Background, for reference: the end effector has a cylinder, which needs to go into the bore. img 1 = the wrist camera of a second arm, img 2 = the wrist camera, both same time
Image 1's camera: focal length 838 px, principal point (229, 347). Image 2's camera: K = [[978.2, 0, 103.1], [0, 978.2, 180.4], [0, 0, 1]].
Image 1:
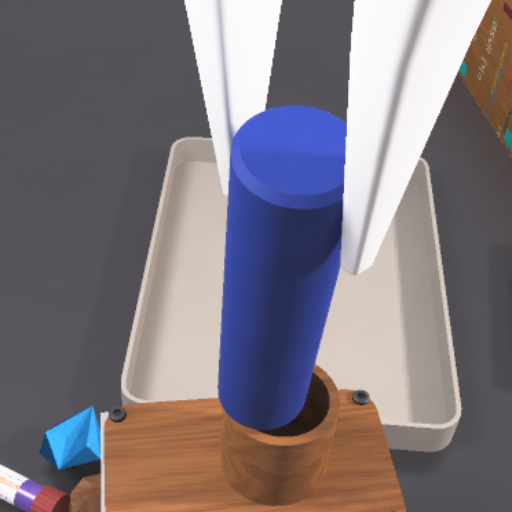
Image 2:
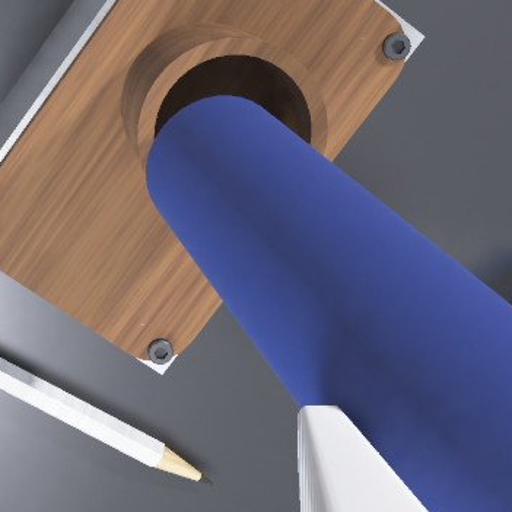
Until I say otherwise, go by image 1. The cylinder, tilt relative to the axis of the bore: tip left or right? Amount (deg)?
left, 1.7°
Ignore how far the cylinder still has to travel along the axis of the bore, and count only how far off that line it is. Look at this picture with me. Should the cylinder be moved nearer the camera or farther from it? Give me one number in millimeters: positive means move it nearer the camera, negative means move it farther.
-1 mm
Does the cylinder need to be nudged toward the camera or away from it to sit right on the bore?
Away from it
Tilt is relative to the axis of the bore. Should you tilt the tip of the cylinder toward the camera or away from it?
toward
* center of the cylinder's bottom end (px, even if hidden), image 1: (261, 391)
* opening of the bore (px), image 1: (281, 397)
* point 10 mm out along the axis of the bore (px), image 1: (283, 378)
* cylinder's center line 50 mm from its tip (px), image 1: (273, 313)
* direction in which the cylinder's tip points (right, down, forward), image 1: [-0.04, 0.49, 0.87]
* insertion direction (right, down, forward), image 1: [-0.03, 0.67, 0.74]
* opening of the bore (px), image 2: (233, 134)
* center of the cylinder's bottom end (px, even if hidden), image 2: (213, 162)
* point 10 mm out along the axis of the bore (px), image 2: (243, 144)
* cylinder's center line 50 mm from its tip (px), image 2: (318, 273)
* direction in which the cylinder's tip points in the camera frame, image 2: [-0.24, -0.37, 0.90]
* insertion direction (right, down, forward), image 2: [-0.08, -0.24, 0.97]
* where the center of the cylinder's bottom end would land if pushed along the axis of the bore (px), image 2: (210, 159)
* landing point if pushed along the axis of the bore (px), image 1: (261, 397)
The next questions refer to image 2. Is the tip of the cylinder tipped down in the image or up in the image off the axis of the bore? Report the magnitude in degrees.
up, 8.2°
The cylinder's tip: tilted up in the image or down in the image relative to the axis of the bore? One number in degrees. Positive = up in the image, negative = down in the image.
8.2
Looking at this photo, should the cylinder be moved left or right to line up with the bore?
It should be moved right.
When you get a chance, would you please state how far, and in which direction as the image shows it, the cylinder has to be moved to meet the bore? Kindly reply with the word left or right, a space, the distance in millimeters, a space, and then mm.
right 5 mm
